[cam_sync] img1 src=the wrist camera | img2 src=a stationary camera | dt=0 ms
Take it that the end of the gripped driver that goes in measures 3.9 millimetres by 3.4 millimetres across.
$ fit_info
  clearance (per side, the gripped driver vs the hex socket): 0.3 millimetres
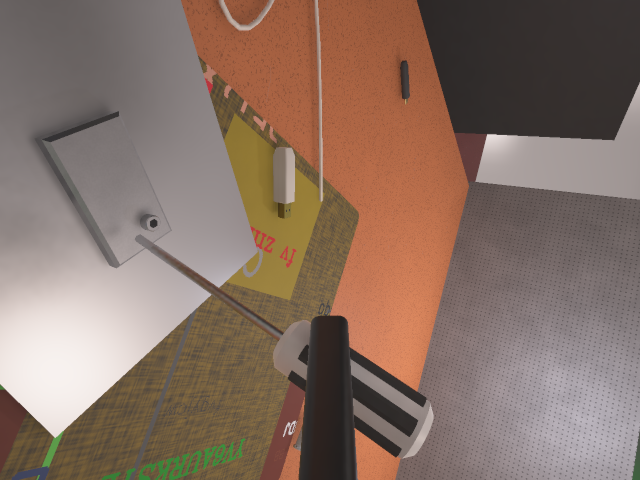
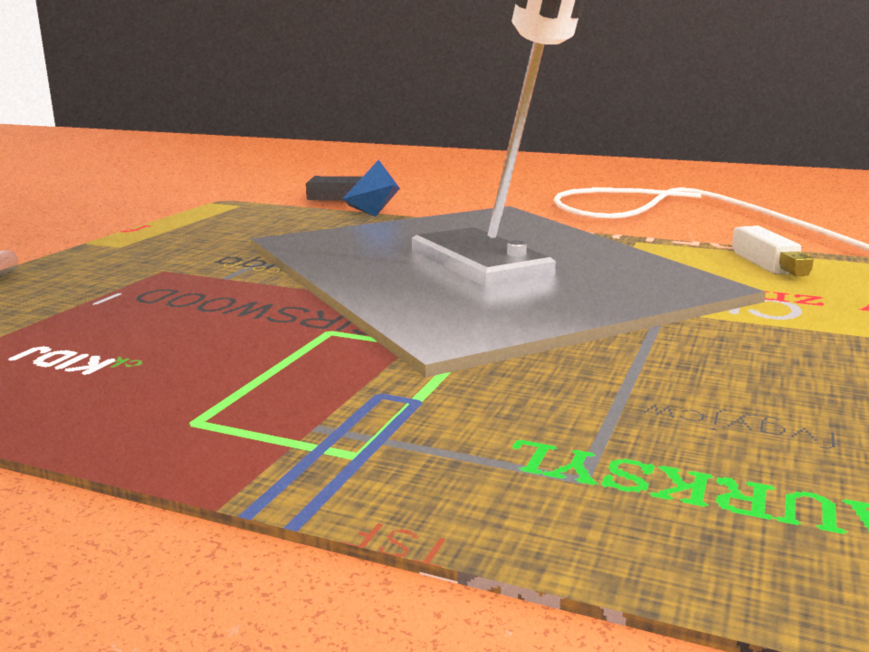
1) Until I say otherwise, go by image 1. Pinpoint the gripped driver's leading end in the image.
(137, 237)

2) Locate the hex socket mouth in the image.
(153, 223)

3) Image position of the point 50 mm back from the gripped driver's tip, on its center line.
(222, 296)

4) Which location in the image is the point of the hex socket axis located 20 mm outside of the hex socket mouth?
(181, 230)

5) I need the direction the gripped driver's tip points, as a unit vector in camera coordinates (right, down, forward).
[-0.83, -0.48, 0.27]

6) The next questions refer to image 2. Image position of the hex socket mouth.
(516, 242)

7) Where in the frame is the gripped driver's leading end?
(491, 235)

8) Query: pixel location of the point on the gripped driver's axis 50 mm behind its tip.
(519, 121)

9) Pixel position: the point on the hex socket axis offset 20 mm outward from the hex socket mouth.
(518, 193)

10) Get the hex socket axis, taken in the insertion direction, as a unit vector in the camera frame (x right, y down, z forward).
[0.00, 0.94, 0.35]

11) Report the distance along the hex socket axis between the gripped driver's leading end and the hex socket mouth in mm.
4 mm

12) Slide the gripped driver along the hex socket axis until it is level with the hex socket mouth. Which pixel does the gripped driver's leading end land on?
(491, 246)

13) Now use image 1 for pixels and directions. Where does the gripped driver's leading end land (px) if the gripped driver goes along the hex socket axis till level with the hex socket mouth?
(132, 235)

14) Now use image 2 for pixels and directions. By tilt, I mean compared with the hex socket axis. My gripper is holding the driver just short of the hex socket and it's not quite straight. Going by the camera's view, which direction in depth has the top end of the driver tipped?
Toward the camera

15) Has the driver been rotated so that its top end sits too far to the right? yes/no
yes

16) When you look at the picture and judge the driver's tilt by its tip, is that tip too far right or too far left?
The tip is too far left.

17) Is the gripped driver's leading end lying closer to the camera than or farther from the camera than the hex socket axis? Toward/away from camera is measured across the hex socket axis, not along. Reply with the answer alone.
closer

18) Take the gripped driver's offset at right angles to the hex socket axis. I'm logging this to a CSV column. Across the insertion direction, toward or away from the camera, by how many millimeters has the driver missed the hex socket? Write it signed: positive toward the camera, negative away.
6

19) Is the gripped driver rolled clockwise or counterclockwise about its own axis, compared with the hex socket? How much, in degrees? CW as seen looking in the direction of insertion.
Can't tell exactly from this view: probably between 32.0° clockwise and 3.0° clockwise. A closer look or another angle would help.

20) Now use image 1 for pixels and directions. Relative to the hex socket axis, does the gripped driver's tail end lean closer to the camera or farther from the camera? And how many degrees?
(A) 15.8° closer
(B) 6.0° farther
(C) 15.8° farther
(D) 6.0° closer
C

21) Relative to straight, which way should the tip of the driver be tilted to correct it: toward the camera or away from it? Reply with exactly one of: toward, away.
away
